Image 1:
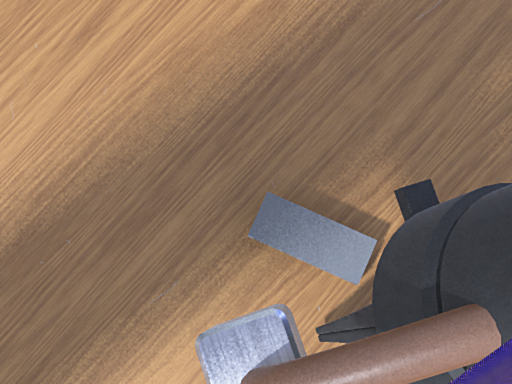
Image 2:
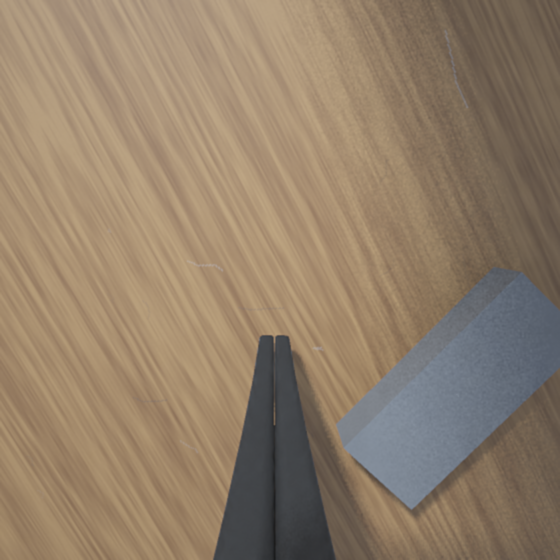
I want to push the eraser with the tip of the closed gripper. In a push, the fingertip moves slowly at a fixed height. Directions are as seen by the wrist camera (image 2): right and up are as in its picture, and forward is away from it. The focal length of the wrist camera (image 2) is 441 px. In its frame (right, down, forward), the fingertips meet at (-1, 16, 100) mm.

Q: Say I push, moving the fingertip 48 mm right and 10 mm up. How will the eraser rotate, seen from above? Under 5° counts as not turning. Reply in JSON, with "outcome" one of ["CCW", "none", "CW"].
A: {"outcome": "CW"}
